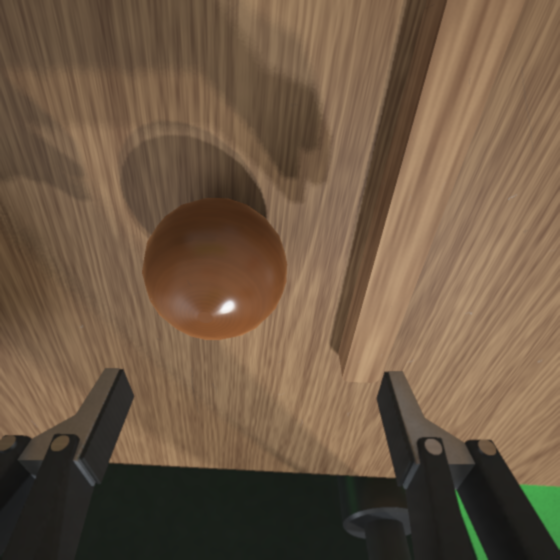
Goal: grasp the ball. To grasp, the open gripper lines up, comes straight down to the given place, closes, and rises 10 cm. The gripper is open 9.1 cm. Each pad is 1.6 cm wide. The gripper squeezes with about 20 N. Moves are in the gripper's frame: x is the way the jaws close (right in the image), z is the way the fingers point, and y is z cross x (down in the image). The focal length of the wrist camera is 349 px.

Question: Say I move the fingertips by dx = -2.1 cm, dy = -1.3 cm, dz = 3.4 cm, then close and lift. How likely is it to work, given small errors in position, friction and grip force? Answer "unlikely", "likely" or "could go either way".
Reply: unlikely

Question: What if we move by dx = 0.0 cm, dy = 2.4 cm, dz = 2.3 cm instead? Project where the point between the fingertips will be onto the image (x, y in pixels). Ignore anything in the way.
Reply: (258, 374)

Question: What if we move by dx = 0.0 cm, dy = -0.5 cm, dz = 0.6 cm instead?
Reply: (255, 360)

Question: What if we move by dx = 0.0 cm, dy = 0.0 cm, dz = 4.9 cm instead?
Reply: (261, 297)

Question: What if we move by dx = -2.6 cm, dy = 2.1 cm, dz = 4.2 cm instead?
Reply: (208, 338)

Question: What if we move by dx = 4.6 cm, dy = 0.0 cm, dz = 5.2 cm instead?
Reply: (357, 294)

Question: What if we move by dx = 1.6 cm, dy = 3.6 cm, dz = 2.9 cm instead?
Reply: (293, 380)

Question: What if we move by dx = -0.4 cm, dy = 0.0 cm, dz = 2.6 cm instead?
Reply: (248, 331)

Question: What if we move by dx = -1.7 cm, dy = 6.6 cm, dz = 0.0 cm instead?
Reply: (224, 468)
